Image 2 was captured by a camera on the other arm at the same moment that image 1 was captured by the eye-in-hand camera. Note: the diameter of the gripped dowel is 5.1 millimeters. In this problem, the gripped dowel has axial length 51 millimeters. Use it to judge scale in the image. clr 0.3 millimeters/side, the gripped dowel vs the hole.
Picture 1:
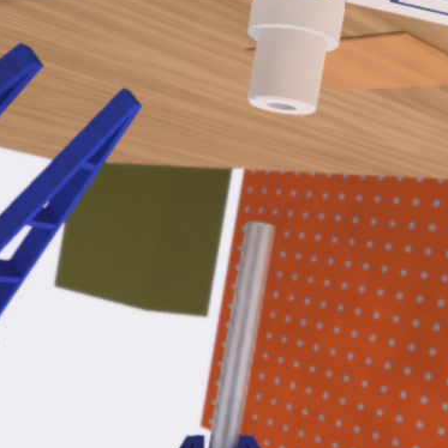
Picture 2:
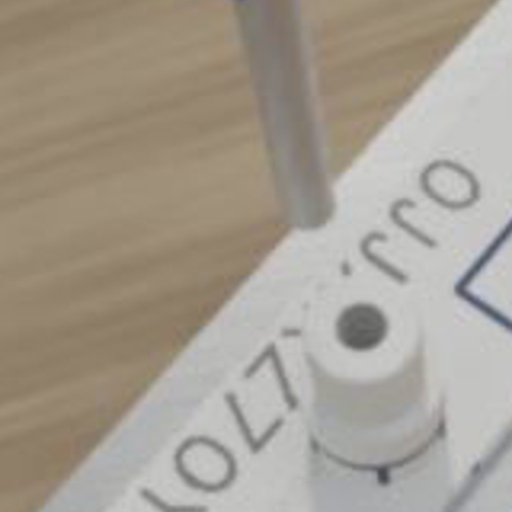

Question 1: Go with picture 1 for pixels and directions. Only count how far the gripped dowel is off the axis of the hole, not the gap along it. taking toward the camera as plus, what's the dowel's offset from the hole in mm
+3.5 mm
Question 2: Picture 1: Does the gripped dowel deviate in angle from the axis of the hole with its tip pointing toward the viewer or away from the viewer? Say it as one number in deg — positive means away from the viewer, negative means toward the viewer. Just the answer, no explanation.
0.0
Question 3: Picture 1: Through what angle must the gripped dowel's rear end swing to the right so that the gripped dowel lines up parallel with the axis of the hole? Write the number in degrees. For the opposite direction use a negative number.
0.0
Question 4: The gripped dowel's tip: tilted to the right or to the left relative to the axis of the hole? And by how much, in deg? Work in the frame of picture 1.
0.0°
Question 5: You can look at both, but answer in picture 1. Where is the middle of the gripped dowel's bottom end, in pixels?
[261, 223]
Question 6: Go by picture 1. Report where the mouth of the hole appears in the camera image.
[281, 106]
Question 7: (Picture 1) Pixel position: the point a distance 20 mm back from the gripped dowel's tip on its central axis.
[242, 335]
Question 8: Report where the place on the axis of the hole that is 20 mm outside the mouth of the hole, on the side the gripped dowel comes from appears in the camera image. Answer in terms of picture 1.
[262, 216]
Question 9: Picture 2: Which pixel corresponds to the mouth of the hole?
[361, 326]
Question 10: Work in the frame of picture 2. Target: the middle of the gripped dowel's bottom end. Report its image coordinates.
[309, 208]
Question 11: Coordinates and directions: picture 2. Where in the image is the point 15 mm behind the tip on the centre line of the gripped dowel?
[290, 115]
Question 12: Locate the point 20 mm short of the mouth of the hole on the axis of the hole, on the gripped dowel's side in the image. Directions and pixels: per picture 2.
[345, 230]
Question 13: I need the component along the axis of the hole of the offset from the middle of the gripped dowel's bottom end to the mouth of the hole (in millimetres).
21.4
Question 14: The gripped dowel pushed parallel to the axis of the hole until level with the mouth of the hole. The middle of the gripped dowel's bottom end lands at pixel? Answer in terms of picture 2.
[330, 314]
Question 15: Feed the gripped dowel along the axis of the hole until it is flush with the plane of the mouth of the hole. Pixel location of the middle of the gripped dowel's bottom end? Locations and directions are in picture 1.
[281, 102]
